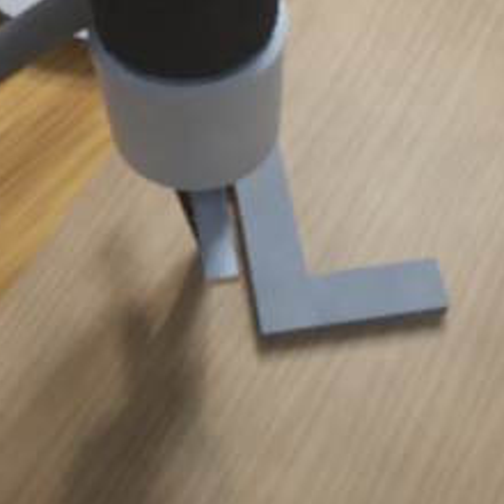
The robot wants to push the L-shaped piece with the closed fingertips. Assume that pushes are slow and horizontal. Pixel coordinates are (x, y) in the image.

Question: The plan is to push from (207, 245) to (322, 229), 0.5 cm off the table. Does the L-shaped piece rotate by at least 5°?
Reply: Yes
